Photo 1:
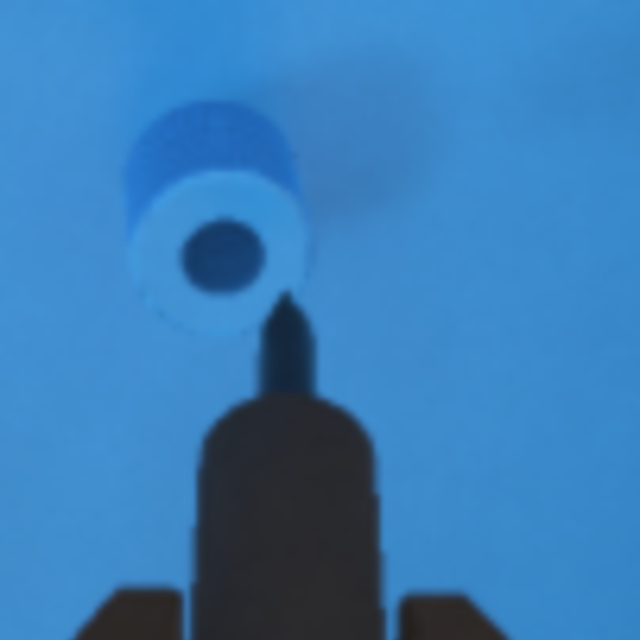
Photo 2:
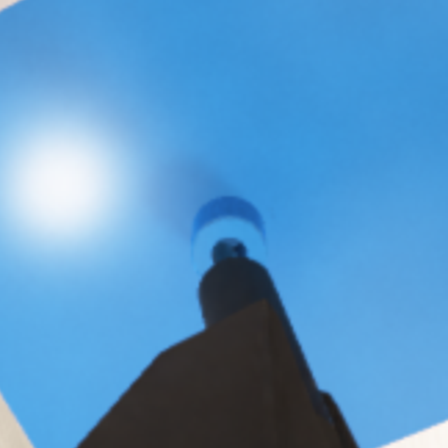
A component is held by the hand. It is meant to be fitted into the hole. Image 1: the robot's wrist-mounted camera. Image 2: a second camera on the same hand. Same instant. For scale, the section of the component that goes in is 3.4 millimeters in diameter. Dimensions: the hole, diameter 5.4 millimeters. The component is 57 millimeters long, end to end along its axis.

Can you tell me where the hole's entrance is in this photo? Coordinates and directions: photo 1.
(223, 257)
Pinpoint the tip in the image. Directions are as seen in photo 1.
(286, 292)
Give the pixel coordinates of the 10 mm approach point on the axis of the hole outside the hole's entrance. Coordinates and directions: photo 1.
(236, 334)
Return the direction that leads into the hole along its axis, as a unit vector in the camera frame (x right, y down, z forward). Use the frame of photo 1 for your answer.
[-0.03, -0.55, 0.84]
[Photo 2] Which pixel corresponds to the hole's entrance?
(229, 254)
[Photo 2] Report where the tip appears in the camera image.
(219, 241)
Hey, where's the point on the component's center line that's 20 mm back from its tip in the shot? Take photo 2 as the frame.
(237, 298)
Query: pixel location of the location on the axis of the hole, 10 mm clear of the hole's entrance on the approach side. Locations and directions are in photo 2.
(230, 277)
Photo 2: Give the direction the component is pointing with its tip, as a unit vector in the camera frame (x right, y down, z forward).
[-0.07, -0.40, 0.91]
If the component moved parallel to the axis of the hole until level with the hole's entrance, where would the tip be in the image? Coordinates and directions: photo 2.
(219, 233)
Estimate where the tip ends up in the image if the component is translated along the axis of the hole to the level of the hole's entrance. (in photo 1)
(280, 262)
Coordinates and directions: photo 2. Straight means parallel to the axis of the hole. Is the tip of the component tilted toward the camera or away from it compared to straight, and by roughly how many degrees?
Toward the camera, 3°
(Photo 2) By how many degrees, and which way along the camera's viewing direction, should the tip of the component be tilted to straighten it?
3° away from the camera
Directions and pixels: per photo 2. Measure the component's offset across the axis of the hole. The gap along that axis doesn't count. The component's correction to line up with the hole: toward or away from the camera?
Away
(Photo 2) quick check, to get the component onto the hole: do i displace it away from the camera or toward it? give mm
away from the camera, 3 mm
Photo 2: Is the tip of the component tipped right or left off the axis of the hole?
Left
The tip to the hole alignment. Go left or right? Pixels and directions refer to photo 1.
Left
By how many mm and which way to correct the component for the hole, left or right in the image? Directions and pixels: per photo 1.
3 mm left
